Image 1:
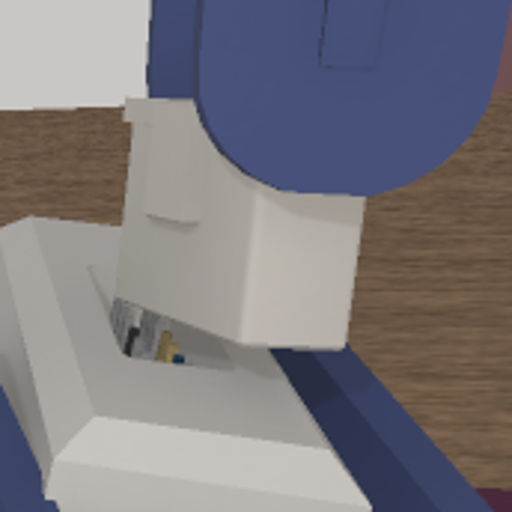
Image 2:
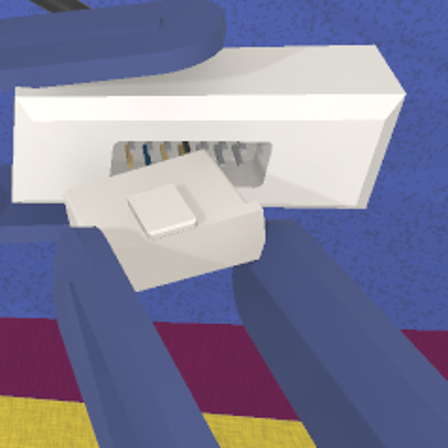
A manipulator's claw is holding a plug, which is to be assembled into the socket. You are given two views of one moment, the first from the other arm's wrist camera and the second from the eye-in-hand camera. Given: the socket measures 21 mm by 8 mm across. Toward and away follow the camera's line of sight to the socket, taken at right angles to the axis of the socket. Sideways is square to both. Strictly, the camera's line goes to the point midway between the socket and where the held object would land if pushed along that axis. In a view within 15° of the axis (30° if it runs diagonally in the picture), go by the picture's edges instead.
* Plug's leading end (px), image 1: [218, 322]
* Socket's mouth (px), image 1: [155, 313]
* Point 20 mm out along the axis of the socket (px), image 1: [214, 68]
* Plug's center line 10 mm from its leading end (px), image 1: [234, 189]
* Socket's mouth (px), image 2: [187, 164]
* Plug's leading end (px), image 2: [136, 189]
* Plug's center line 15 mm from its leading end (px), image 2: [173, 251]
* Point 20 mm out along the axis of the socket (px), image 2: [210, 256]
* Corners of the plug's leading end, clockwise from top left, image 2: [61, 190], [205, 147], [210, 188], [70, 229]
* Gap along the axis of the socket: 0.2 cm
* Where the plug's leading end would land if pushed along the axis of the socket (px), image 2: [134, 179]
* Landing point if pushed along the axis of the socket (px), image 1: [211, 351]
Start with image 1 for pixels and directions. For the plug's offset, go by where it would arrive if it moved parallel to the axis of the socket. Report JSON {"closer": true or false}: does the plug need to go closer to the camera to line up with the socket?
{"closer": false}
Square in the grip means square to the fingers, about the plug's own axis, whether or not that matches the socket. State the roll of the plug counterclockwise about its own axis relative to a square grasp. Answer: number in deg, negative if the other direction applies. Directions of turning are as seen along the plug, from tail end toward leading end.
+18
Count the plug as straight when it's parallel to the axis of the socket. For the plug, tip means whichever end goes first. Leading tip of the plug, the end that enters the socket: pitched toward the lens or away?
Toward the lens
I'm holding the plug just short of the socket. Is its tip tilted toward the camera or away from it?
Toward the camera.
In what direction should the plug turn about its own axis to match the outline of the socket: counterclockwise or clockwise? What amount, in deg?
Clockwise, 13°
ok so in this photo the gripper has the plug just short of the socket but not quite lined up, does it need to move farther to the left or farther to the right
farther to the left
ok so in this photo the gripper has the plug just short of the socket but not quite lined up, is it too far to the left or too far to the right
too far to the right
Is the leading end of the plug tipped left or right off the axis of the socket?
Right
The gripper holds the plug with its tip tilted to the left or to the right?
The tip is tilted to the right.
